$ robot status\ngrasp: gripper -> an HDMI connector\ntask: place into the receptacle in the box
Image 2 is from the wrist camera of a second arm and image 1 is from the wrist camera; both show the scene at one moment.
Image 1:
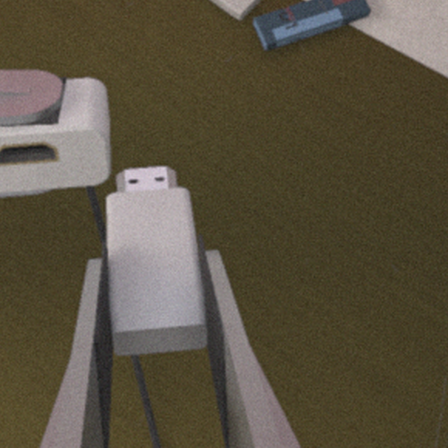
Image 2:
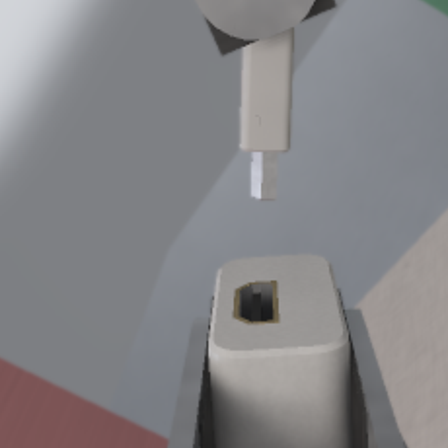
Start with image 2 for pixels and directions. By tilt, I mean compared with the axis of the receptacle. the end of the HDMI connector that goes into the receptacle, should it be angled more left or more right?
right
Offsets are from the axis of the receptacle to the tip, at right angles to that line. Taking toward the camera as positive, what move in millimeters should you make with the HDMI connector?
29.3 mm
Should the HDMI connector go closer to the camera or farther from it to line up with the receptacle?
Closer
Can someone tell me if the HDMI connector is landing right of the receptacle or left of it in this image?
It's landing right of it.
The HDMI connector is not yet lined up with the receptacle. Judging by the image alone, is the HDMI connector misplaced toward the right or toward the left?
Toward the right
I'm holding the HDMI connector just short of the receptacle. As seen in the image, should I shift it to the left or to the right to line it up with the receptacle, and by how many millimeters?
To the left, 2.3 mm
